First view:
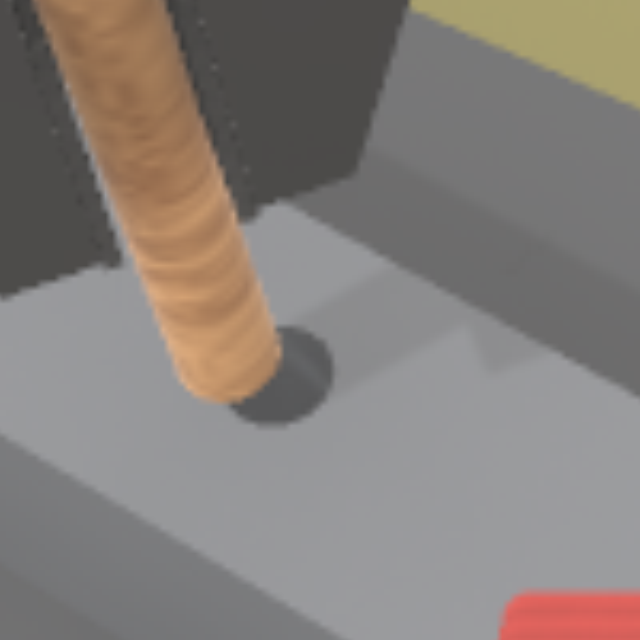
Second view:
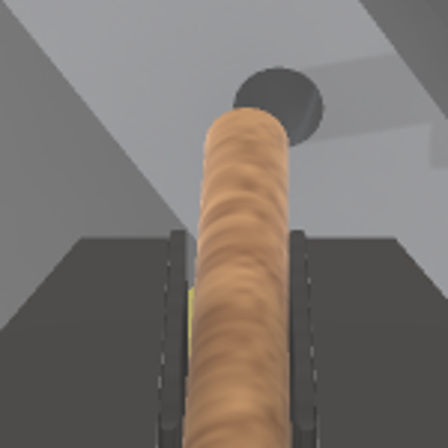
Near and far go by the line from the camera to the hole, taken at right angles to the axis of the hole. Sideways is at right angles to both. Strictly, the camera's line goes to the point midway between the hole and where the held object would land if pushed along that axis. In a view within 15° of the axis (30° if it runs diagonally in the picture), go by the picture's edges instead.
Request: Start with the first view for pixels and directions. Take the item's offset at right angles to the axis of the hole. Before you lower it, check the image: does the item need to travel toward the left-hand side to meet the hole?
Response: No
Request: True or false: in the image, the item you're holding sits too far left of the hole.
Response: True
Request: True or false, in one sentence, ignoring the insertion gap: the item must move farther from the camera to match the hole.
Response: True, it must move farther from the camera.
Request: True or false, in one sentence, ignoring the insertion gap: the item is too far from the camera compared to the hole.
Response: False, it is not too far from the camera.
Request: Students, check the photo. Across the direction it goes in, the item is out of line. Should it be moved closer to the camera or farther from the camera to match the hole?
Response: Farther
